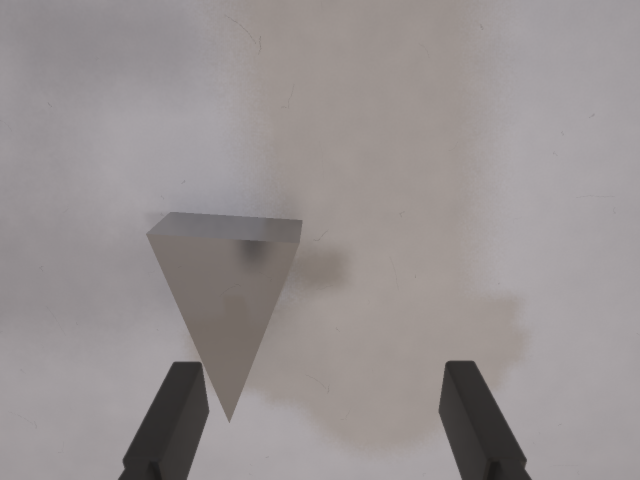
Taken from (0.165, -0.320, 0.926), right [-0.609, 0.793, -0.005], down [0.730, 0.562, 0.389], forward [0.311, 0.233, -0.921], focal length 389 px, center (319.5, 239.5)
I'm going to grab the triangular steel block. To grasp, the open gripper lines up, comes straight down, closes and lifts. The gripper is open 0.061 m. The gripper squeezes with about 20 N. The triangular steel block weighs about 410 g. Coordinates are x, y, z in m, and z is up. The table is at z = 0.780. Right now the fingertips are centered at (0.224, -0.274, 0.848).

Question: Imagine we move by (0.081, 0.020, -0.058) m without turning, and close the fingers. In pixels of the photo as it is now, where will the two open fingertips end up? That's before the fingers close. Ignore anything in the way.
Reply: (187, 423) and (316, 422)

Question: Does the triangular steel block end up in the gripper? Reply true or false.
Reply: false
